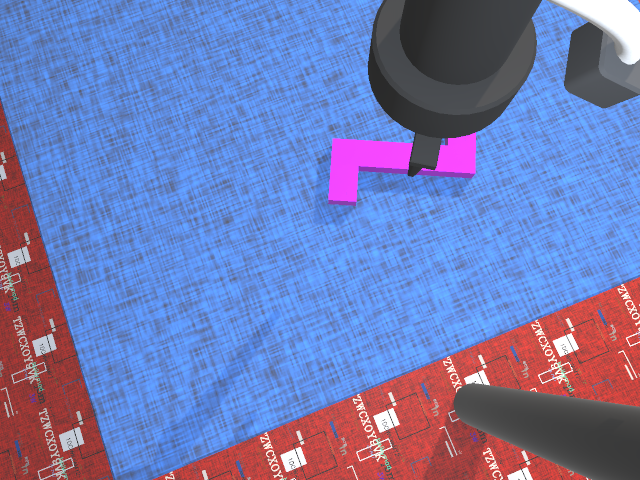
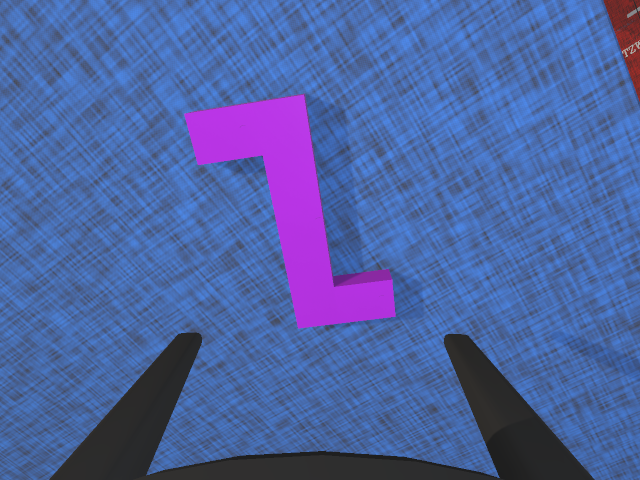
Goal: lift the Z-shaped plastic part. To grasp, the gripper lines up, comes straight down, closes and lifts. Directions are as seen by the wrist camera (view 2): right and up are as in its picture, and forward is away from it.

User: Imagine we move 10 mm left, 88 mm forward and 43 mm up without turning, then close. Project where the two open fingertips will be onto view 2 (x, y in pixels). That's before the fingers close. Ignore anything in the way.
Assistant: [234, 208] and [367, 208]

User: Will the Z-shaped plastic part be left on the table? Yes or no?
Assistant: No

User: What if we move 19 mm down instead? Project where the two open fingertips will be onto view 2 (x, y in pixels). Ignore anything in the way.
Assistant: [201, 406] and [444, 407]

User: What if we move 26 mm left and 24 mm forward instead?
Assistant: [144, 320] and [342, 321]

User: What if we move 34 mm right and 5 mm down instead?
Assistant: [327, 356] and [570, 357]

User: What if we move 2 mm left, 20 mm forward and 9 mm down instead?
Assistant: [214, 349] and [418, 350]

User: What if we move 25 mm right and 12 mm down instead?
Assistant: [292, 381] and [534, 382]

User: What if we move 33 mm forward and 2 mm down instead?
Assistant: [229, 320] and [415, 321]

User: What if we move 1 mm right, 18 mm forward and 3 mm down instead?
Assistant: [222, 333] and [430, 334]

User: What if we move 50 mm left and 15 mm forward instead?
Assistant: [53, 326] and [265, 327]
